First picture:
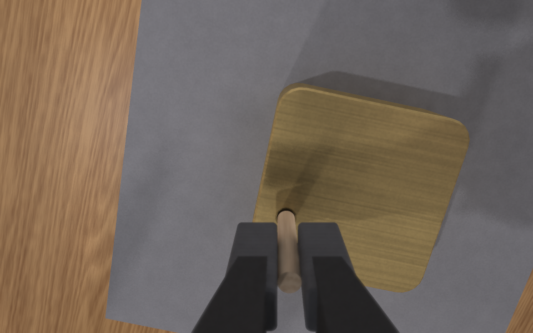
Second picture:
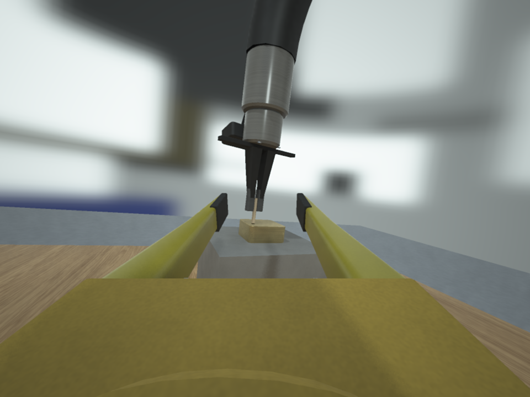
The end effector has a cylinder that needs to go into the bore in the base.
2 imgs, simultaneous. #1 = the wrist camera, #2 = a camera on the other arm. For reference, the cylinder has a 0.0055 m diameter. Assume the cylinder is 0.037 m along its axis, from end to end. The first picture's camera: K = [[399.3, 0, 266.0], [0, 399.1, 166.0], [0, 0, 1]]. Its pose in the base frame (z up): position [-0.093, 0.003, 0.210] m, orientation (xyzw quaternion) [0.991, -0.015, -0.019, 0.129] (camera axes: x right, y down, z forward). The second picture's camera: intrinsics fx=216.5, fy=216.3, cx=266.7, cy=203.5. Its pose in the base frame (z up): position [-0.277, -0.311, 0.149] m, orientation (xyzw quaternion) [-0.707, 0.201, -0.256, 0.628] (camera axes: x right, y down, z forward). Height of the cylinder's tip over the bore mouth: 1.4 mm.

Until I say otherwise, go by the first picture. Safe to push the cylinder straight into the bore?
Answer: Yes. It's lined up and straight, so guide it straight in.
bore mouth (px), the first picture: (285, 217)
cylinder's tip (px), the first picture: (286, 219)
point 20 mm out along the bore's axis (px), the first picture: (286, 245)
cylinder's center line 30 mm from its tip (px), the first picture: (288, 266)
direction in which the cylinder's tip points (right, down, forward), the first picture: [0.03, -0.26, 0.97]
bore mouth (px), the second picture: (252, 223)
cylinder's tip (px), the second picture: (253, 222)
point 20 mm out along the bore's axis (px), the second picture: (254, 210)
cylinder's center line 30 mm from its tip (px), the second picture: (255, 203)
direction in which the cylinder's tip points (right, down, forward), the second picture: [-0.12, 0.99, 0.08]
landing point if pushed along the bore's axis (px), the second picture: (252, 223)
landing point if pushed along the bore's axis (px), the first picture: (286, 217)

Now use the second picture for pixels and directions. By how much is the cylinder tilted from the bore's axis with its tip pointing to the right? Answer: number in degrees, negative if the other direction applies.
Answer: 0
